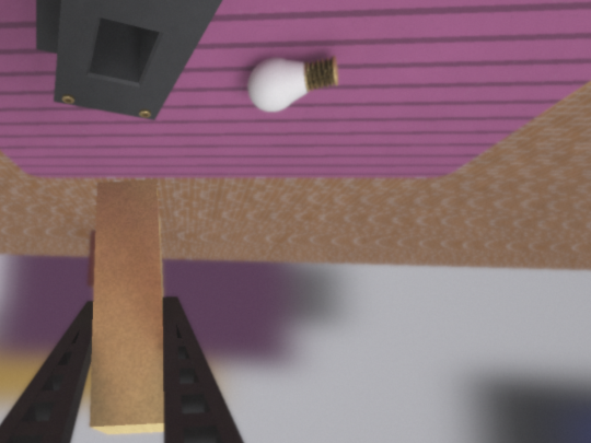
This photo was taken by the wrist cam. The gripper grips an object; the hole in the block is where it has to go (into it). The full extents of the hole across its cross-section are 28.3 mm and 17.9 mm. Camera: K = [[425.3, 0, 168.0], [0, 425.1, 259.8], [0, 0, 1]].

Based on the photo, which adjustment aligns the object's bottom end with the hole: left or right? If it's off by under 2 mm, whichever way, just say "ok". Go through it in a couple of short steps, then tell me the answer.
Leading end at (131, 206), hole at (121, 56)
Gap along the axis ≈ 49.6 mm
Pushed straight in, it lands at (139, 66)
Its miss has a component of 18.1 px right
Scale that way ≈ 3.02 px/mm
Offset = 18.1 / 3.02 = 6.0 mm
Final answer: Left

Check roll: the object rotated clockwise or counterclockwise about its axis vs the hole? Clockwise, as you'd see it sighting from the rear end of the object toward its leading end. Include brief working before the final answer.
Across its leading end, its midline runs from (104, 208) to (158, 205)
Matched to the hole, that would run from (104, 203) to (157, 210)
So it's rolled about 19° counterclockwise
Final answer: Counterclockwise

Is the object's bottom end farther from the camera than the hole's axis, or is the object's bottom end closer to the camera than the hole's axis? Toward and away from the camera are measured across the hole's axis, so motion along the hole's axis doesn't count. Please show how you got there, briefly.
Leading end at (131, 206), hole at (121, 56)
Gap along the axis ≈ 49.6 mm
Pushed straight in, it lands at (139, 66)
Its miss has a component of 7.9 px farther from the camera
Scale that way ≈ 1.87 px/mm
Offset = 7.9 / 1.87 = 4.2 mm
Final answer: Farther

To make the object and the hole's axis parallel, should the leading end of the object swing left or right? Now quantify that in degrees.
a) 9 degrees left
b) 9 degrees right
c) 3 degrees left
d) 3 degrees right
d

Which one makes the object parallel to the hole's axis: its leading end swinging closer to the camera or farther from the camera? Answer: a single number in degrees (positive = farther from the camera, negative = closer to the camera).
-16
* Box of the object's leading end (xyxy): [97, 179, 160, 229]
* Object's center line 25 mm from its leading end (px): (132, 278)
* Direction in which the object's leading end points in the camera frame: [-0.05, -0.90, 0.43]
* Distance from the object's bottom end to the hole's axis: 7.3 mm
